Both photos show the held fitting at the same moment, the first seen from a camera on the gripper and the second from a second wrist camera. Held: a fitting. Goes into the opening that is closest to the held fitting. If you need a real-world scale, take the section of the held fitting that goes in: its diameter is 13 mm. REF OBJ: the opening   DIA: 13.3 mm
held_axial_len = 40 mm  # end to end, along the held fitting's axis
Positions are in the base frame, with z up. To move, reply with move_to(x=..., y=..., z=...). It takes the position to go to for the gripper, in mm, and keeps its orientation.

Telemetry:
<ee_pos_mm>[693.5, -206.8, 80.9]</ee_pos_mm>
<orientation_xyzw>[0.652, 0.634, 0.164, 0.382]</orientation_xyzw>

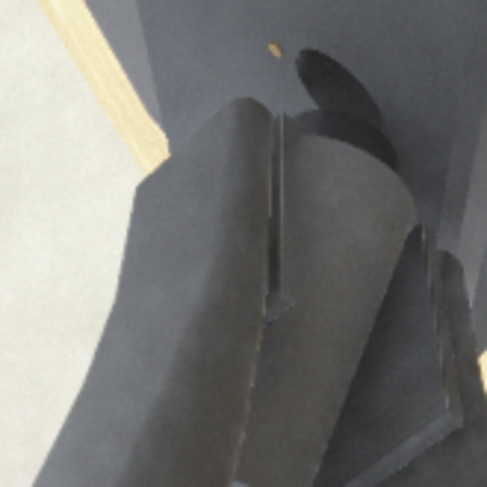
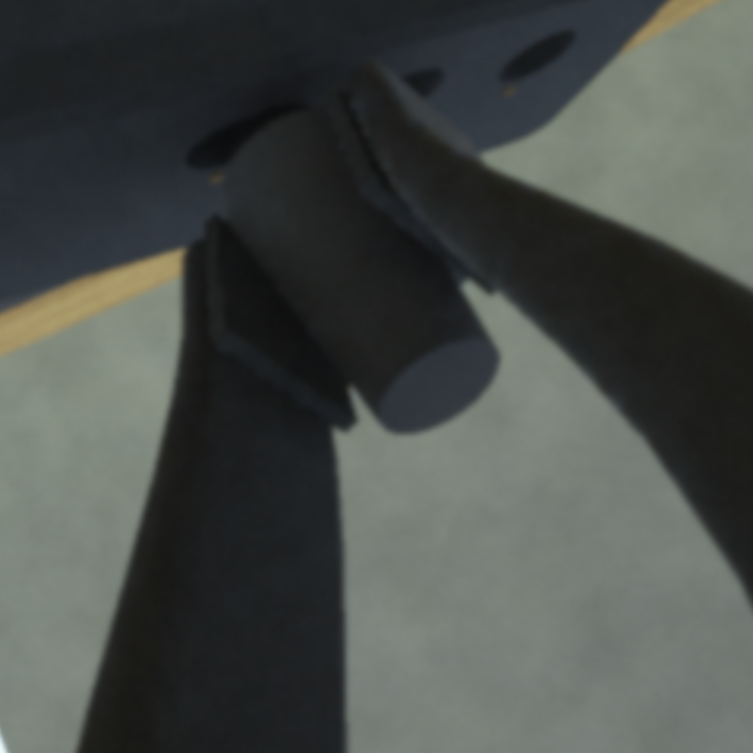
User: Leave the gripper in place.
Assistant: move_to(x=693.5, y=-206.8, z=80.9)
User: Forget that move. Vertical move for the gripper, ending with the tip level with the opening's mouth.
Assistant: move_to(x=693.5, y=-206.8, z=77.9)
